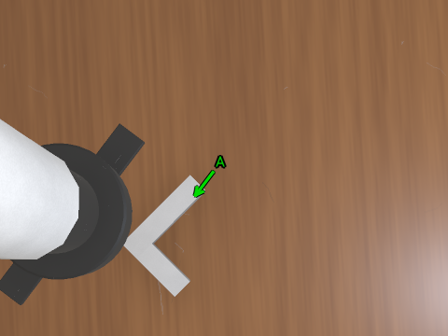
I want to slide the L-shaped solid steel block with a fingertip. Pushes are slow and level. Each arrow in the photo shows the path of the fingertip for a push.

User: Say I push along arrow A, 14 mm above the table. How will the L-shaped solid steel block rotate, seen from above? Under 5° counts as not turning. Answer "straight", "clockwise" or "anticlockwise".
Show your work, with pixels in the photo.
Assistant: The push goes from (213, 171) to (195, 195).
In the photo, it goes mostly down.
The center of mass is at (164, 236).
The push's line passes through the center of mass.
Pushing down, through the center of mass, slides it with almost no turn.
Answer: straight
